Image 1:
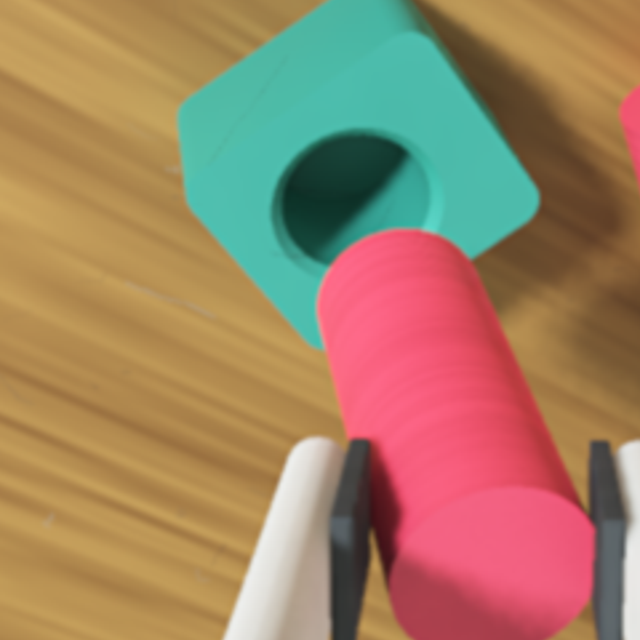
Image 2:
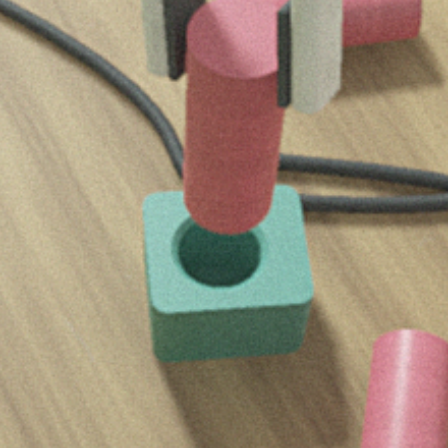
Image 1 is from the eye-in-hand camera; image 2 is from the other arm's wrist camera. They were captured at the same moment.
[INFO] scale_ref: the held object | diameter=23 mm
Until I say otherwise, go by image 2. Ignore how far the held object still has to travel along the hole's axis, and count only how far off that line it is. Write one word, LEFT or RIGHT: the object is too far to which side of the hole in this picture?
RIGHT
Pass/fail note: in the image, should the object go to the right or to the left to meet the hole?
To the left
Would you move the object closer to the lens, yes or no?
No
